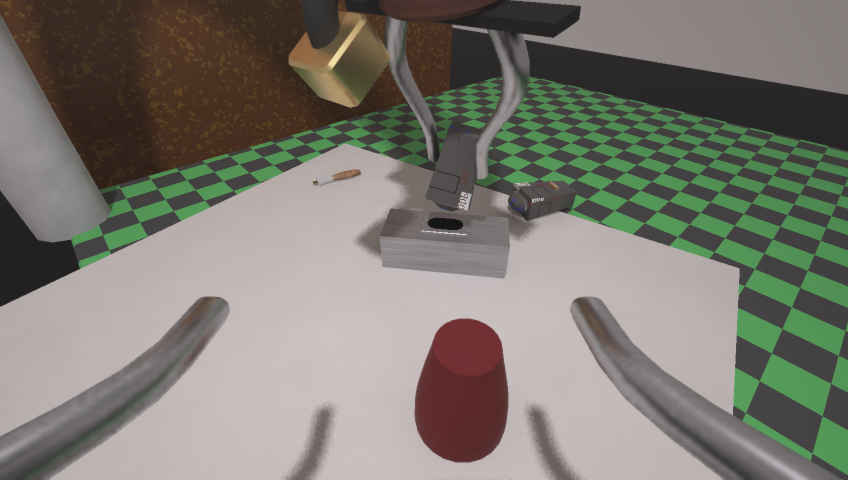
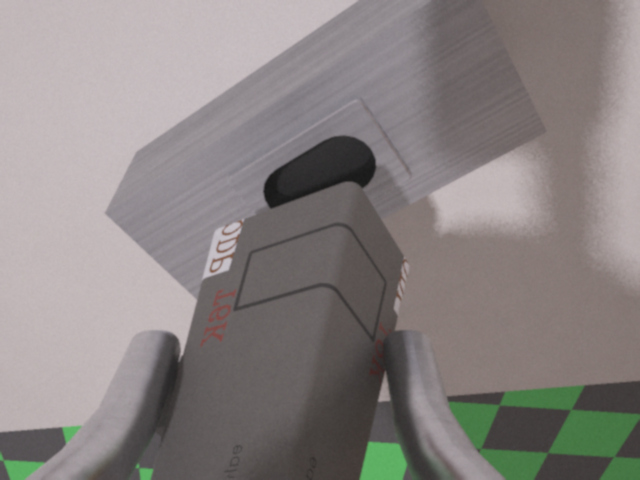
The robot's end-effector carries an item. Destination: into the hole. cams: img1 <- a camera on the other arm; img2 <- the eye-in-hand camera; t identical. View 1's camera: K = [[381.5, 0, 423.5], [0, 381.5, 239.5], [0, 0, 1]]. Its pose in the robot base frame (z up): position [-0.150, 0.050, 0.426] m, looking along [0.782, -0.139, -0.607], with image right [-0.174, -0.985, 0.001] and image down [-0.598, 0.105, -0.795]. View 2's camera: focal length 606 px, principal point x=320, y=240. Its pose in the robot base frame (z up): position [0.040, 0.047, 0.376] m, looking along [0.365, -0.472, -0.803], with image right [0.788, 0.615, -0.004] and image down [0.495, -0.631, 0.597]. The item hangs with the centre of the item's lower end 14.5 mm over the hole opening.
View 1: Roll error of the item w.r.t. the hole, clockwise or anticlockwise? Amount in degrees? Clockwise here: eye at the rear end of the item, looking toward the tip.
clockwise, 4°
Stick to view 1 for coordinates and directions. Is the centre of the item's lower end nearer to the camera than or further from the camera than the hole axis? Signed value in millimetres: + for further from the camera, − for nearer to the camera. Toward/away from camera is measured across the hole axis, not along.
+0.6
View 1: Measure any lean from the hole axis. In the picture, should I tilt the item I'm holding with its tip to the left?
No
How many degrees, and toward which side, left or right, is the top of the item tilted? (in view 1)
10 degrees, right
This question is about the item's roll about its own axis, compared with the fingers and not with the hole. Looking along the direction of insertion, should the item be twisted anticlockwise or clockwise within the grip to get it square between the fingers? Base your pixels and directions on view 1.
clockwise
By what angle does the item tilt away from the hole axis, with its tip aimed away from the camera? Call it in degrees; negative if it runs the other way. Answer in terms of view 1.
+1
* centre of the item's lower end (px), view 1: x=446, y=207
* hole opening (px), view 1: x=445, y=223
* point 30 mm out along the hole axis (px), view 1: x=446, y=189
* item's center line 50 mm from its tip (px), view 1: x=463, y=145
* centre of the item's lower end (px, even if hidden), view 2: x=318, y=219
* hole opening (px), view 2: x=318, y=179
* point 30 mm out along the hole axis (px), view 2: x=318, y=264
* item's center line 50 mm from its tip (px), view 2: x=264, y=439
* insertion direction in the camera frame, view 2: [0.00, -0.60, 0.80]
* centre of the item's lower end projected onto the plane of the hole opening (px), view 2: x=319, y=182
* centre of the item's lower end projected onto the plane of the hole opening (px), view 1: x=445, y=223
